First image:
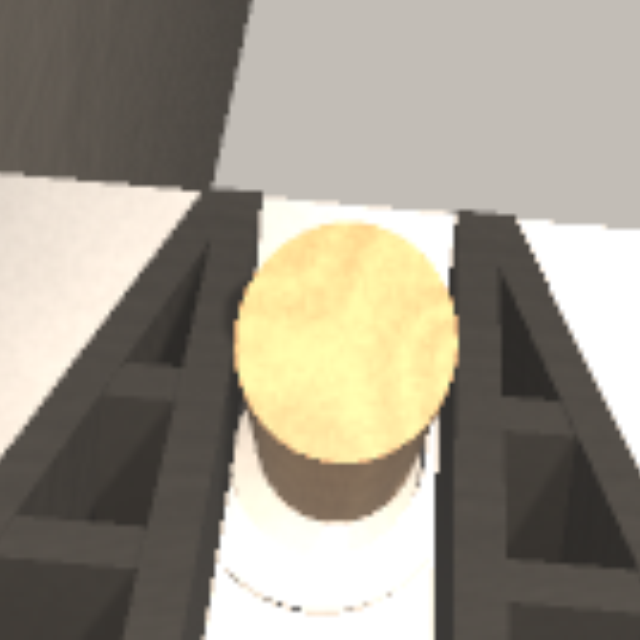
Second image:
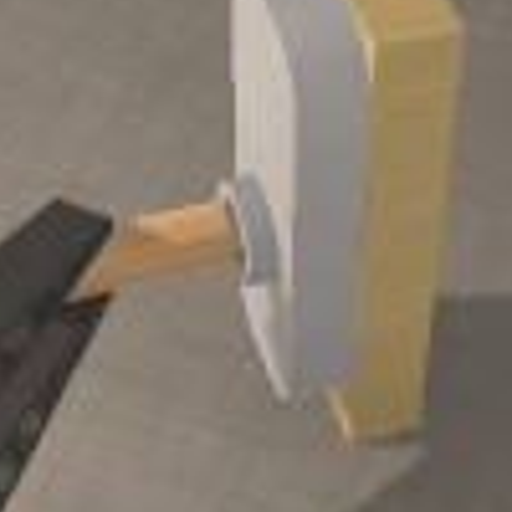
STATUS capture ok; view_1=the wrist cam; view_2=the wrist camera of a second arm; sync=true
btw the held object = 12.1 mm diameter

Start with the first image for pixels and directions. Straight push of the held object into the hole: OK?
Yes. It's lined up and straight, so slide it straight in.
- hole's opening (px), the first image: (327, 442)
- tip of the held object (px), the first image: (338, 428)
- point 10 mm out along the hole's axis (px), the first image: (328, 425)
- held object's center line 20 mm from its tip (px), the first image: (341, 391)
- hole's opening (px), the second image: (234, 234)
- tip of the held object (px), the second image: (225, 230)
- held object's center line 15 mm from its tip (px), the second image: (150, 248)
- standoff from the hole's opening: 1.6 mm
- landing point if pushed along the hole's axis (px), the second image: (233, 229)
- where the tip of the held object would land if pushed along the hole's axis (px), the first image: (338, 431)

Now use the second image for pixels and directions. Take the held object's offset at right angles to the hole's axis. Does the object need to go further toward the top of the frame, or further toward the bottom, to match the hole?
Further toward the bottom

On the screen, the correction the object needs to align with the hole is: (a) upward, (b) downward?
(b) downward
